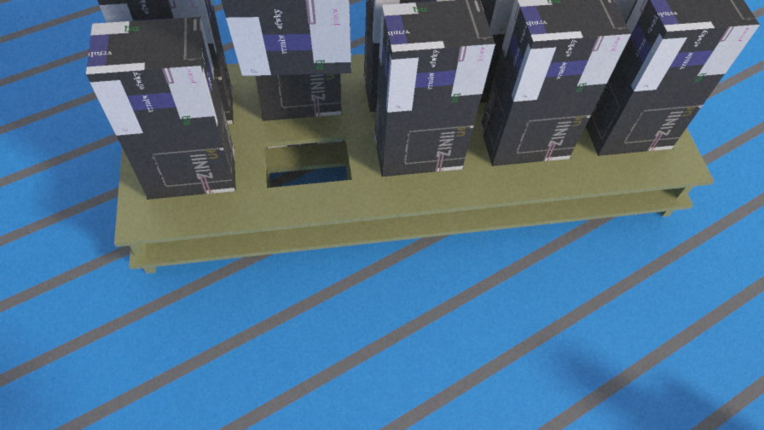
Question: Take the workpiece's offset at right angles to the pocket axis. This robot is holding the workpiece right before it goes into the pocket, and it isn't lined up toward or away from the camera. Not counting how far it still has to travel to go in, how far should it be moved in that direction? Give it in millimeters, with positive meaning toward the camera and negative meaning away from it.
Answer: -3.7 mm
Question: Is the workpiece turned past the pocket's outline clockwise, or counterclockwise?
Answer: clockwise
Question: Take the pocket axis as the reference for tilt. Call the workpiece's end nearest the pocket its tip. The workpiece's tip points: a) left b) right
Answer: b
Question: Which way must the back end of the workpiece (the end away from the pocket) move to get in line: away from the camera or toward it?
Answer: Away from the camera
